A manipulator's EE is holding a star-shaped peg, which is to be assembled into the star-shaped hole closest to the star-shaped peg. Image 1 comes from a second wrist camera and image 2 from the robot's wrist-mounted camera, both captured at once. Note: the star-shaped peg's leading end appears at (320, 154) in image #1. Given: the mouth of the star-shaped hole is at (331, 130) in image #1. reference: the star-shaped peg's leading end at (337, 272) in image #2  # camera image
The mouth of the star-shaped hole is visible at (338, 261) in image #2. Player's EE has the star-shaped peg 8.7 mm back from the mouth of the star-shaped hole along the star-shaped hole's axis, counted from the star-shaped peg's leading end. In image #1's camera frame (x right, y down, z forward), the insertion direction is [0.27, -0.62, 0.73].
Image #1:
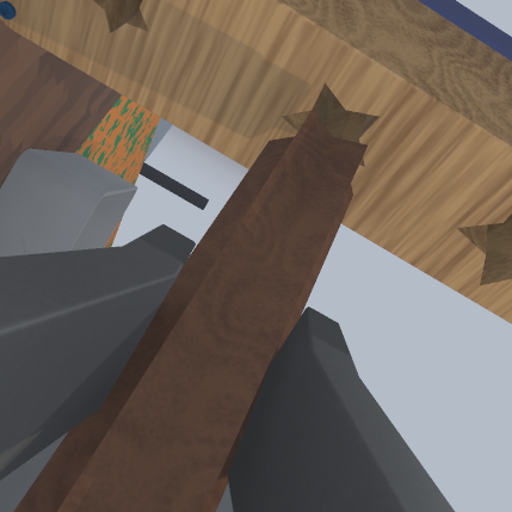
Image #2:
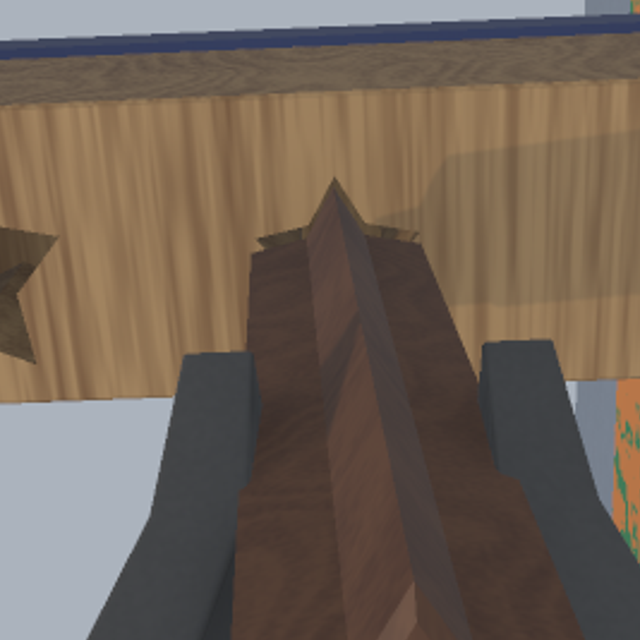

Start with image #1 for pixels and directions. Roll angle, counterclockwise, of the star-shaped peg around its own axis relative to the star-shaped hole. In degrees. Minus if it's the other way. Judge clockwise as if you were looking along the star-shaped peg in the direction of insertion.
0
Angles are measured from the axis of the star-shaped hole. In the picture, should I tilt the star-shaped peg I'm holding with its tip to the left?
Yes
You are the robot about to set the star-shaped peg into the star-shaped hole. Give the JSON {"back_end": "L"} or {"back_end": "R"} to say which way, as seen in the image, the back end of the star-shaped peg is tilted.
{"back_end": "L"}
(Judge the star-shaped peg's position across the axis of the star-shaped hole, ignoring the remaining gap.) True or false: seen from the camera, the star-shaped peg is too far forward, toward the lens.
False
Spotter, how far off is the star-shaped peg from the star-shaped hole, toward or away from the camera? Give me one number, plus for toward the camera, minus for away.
-1.1 mm
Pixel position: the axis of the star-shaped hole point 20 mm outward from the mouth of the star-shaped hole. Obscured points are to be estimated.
(310, 180)
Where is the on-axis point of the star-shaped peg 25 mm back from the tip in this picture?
(283, 221)
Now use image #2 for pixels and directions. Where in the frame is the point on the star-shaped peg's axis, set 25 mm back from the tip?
(347, 334)
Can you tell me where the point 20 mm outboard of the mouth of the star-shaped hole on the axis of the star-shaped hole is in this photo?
(337, 308)
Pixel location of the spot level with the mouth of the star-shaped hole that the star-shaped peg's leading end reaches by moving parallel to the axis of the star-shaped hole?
(337, 253)
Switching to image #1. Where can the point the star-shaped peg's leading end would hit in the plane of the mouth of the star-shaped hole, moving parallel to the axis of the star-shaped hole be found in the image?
(329, 134)
